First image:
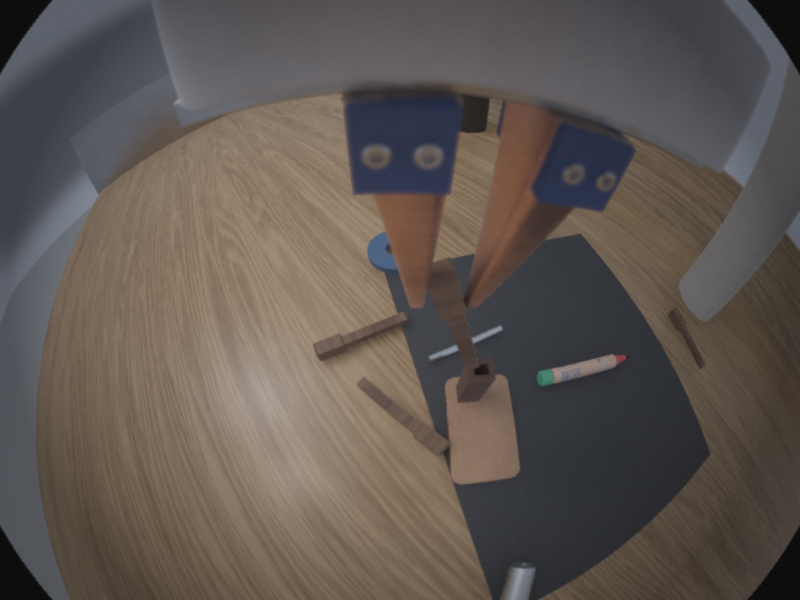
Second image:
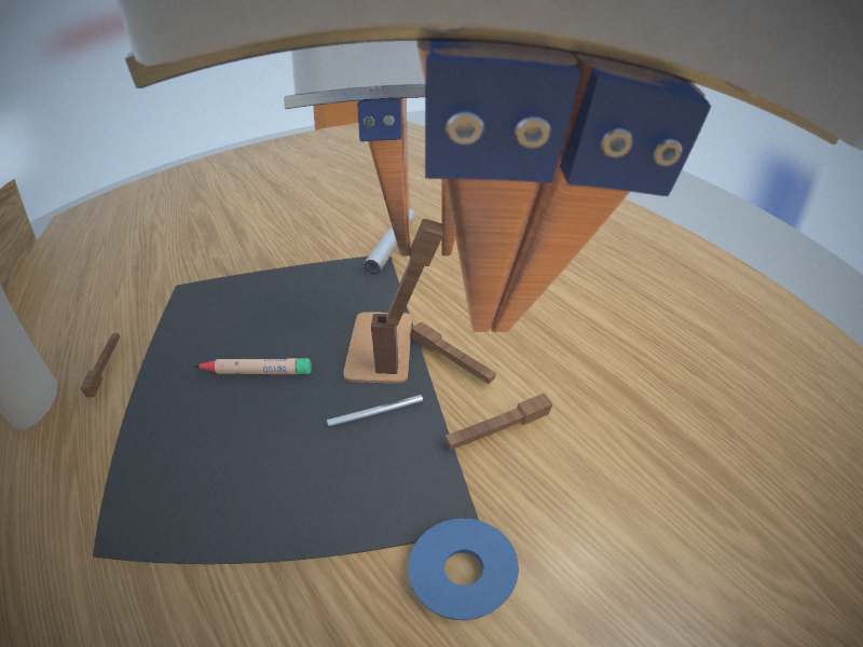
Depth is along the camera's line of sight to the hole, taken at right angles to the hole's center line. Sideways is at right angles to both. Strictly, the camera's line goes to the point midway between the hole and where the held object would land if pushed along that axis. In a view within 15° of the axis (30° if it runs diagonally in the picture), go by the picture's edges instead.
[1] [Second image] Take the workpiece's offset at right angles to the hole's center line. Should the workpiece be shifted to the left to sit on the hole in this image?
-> Yes
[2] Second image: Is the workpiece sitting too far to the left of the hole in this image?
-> No
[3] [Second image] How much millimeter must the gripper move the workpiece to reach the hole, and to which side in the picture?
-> 4.8 mm to the left
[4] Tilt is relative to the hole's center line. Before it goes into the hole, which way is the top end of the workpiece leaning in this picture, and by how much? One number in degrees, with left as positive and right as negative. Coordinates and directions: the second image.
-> -18°
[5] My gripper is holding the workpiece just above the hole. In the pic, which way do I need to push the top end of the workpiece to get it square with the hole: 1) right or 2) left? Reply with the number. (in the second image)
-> 2
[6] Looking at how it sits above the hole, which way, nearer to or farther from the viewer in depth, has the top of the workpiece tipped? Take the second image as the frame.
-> Toward the viewer
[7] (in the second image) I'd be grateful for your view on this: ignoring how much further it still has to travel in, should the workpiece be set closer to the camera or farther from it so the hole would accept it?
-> farther
